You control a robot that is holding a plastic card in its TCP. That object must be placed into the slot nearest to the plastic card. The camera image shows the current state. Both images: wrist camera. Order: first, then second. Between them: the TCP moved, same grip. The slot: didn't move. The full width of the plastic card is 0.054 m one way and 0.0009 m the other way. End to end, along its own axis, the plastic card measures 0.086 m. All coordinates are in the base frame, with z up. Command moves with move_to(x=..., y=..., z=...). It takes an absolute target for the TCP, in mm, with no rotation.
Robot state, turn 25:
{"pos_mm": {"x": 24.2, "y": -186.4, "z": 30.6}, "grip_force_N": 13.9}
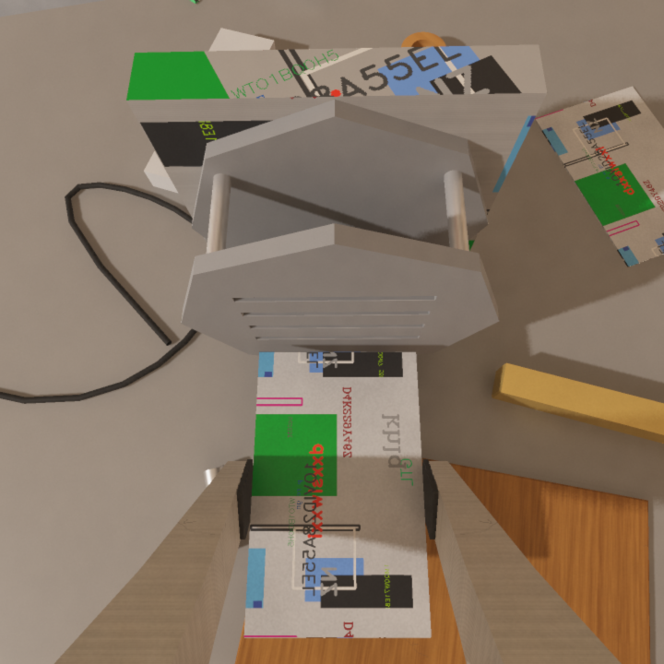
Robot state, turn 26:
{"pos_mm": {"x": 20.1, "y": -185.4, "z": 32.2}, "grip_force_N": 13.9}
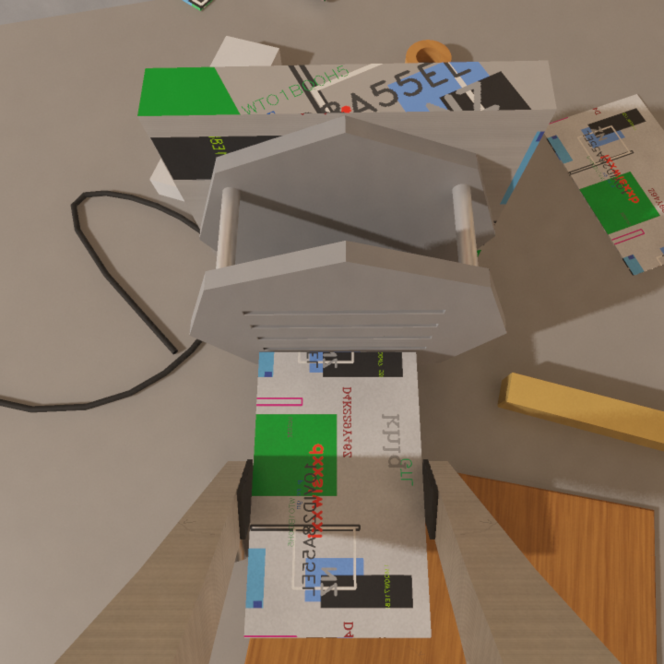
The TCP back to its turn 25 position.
move_to(x=24.2, y=-186.4, z=30.6)
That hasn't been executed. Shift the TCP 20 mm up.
move_to(x=20.1, y=-185.4, z=52.2)
